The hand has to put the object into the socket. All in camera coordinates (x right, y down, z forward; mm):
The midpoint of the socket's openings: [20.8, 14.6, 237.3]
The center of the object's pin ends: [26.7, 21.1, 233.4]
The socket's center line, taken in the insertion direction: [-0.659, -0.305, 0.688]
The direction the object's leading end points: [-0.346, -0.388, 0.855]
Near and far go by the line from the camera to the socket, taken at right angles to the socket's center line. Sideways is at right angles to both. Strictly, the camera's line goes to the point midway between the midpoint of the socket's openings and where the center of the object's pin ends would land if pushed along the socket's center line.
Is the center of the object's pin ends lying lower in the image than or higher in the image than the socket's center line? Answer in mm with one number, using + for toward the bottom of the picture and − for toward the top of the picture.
3.3
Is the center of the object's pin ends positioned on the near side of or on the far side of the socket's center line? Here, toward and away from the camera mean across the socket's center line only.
Far side
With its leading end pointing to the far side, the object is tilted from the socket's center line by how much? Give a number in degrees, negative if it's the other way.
17
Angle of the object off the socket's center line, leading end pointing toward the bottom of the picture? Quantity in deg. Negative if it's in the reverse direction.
-12
